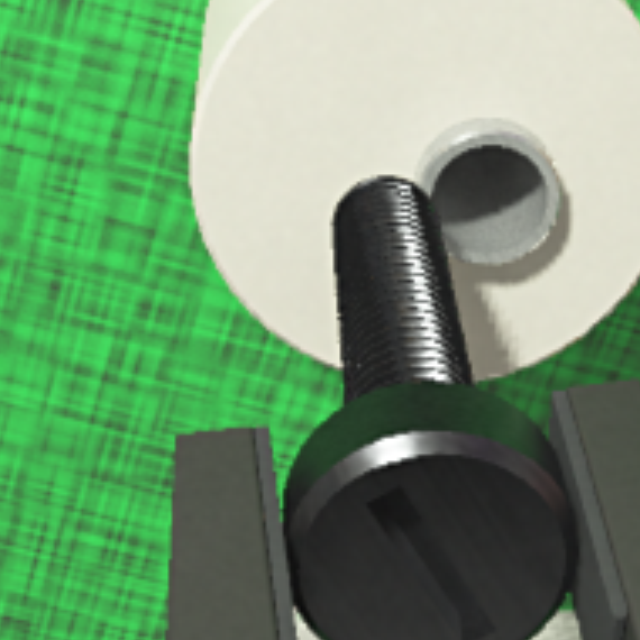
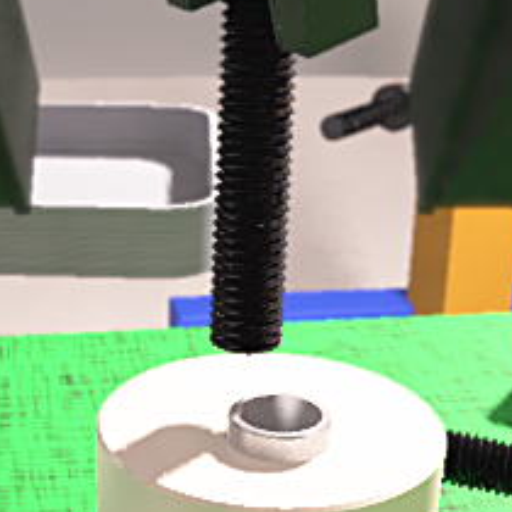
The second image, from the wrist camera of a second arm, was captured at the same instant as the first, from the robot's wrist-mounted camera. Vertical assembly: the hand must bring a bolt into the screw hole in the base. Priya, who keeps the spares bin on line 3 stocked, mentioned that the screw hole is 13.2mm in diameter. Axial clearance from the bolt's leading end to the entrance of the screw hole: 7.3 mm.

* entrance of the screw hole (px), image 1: (489, 199)
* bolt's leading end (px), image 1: (384, 223)
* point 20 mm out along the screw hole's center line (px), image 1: (510, 275)
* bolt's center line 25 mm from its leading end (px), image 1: (399, 327)
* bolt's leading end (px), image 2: (245, 341)
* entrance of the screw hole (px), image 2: (280, 413)
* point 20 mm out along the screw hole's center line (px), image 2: (287, 292)
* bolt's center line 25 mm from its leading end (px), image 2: (252, 191)
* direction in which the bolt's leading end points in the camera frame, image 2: [-0.04, 0.93, 0.37]
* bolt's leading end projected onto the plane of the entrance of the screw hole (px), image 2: (243, 383)
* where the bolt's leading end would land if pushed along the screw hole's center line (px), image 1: (381, 197)

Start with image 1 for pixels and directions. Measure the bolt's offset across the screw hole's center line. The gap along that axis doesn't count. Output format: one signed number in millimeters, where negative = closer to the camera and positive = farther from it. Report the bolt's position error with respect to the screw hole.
-3

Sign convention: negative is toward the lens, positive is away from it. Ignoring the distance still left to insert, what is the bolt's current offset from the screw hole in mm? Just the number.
-3

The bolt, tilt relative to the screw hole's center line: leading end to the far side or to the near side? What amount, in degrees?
0.0 deg

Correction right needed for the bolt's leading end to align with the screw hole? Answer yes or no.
yes

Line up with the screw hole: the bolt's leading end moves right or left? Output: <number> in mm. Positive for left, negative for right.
-12

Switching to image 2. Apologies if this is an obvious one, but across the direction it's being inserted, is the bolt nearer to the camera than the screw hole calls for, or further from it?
further

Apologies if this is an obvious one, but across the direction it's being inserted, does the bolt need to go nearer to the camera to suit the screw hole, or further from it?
nearer
